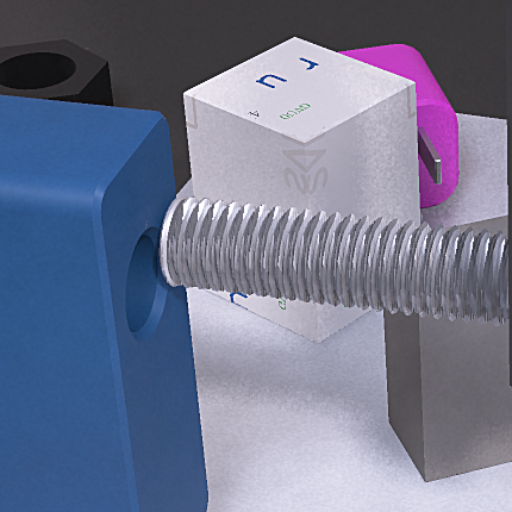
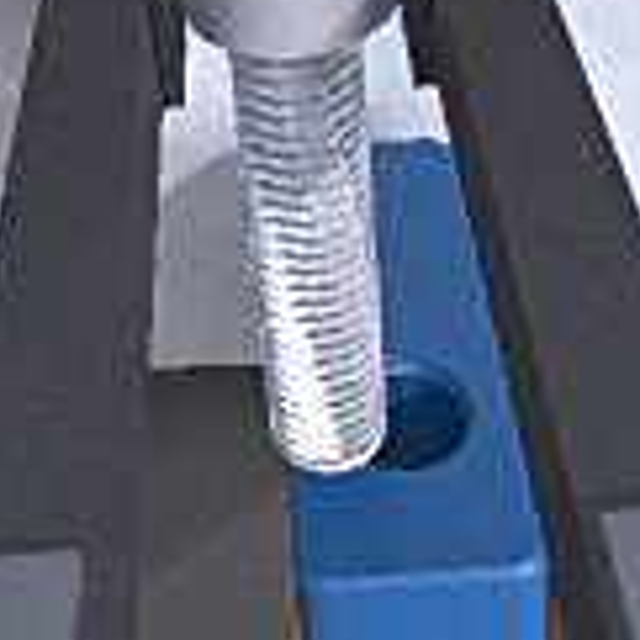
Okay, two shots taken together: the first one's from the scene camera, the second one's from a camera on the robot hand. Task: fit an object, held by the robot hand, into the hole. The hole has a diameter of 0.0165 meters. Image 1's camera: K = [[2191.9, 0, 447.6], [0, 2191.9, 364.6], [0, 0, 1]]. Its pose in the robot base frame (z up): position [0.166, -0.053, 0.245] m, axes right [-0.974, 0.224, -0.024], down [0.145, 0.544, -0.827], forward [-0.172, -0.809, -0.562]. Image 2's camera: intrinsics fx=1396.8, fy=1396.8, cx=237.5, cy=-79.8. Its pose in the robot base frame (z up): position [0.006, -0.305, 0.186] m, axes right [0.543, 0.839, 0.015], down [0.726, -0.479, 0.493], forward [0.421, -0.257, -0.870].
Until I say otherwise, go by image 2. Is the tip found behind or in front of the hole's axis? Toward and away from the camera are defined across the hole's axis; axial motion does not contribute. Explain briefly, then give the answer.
Image 2: tip at [328, 427], hole at [404, 413]
Image 1: tip at [174, 240], hole at [147, 284]
Let g be the gap along the axis, d the offset away from image 2's camera, and s the offset to the right in image 2
s ≈ -10.6 mm
In image 2 it looks -1.8 mm out along the axis: 0.65 g + 0.76 d + 0.03 s = -1.8
In image 1 it looks 3.7 mm out along the axis: 0.93 g + 0.19 d - 0.3 s = 3.7
Solving: g = 1.2 mm, d = -2.9 mm
Answer: In front
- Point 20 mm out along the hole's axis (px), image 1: [261, 298]
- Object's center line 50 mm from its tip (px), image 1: [459, 273]
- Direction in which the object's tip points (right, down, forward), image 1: [-0.97, -0.12, 0.22]
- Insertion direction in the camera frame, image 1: [-0.97, -0.12, 0.22]
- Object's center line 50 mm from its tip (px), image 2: [303, 140]
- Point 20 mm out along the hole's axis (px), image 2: [399, 308]
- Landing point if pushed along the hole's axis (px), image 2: [329, 433]
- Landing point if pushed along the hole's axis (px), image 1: [168, 239]
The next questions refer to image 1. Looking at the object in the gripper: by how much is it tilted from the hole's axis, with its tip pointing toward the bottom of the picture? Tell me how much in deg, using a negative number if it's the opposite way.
0
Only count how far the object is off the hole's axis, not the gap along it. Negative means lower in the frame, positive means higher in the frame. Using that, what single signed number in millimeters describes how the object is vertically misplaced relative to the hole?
+7.9 mm
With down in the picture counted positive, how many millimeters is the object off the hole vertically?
-7.9 mm
